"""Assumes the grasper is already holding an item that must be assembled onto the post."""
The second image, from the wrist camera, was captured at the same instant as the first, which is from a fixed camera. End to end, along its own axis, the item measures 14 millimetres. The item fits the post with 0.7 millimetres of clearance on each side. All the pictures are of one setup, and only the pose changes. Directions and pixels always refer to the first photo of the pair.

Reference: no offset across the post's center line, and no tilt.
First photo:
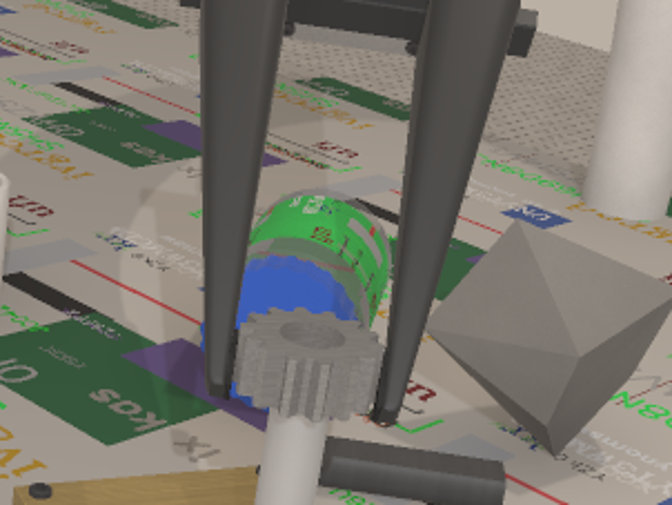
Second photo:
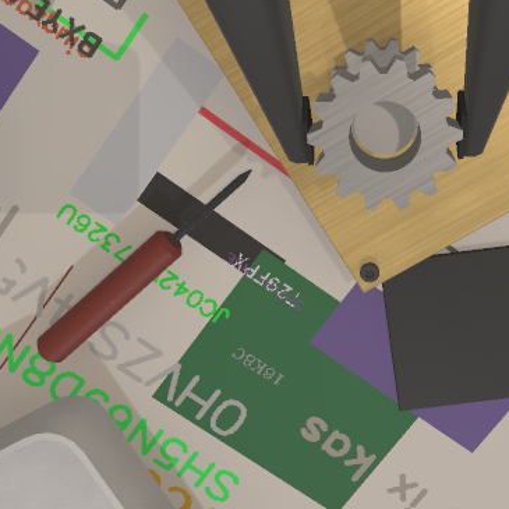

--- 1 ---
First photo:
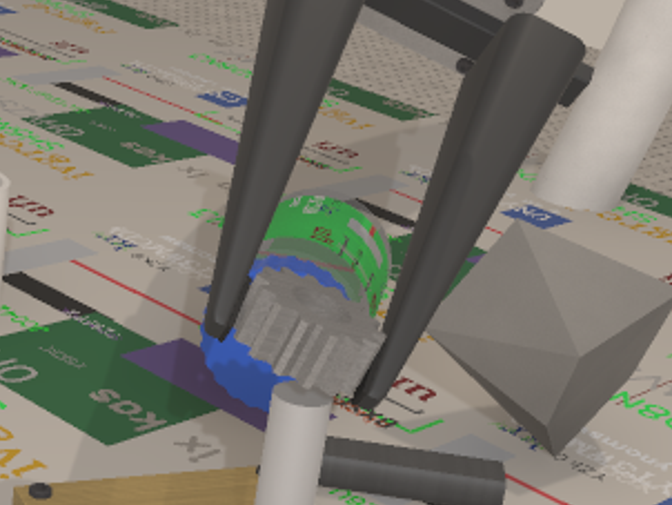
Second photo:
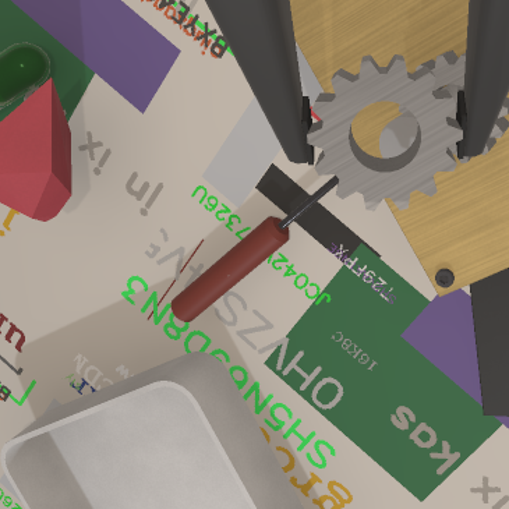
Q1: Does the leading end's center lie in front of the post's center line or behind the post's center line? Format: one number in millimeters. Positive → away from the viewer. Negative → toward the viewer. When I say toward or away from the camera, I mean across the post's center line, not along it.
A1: 5.8

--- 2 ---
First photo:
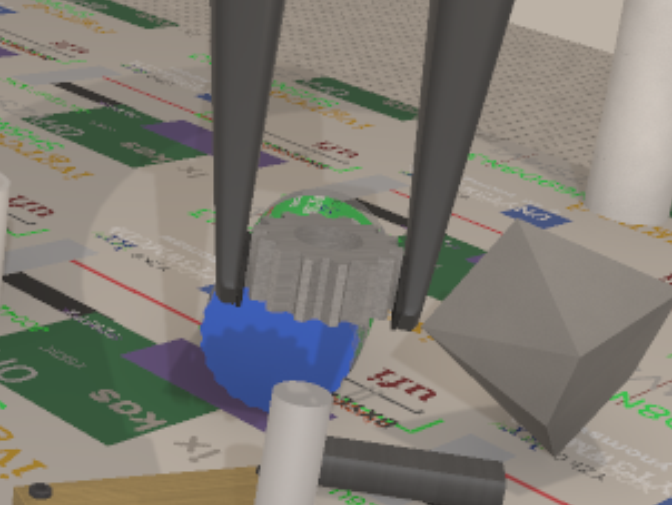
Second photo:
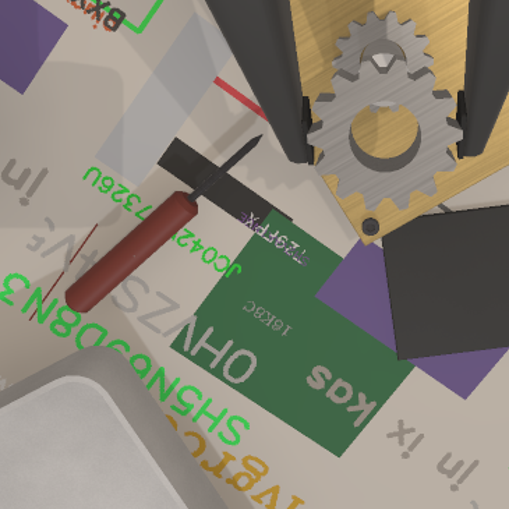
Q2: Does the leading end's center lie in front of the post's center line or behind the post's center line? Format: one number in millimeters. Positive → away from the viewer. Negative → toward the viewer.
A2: -7.1

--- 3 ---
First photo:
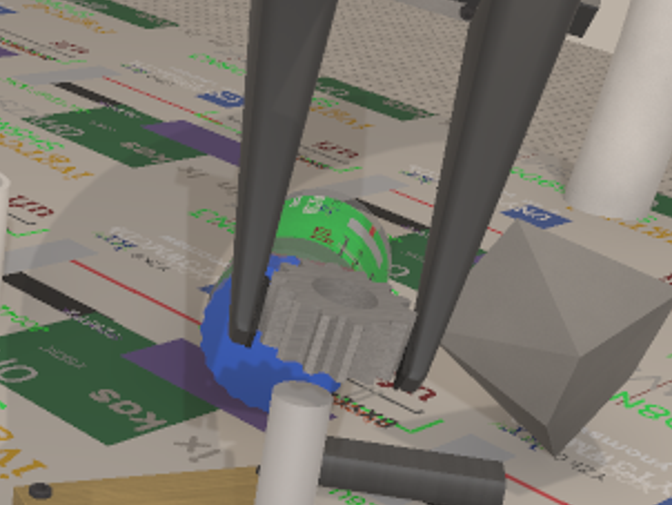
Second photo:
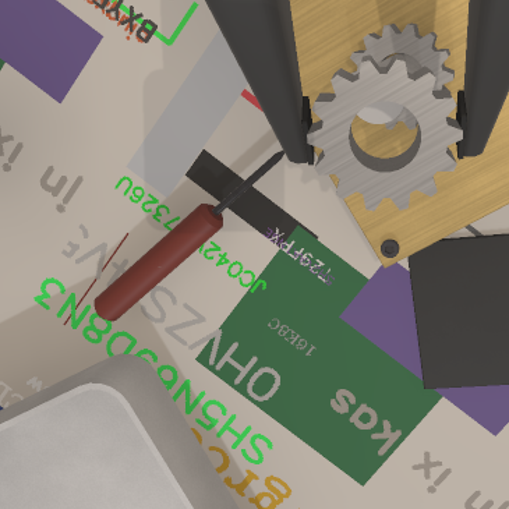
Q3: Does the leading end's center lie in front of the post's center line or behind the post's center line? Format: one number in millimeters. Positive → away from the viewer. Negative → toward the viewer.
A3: -4.9
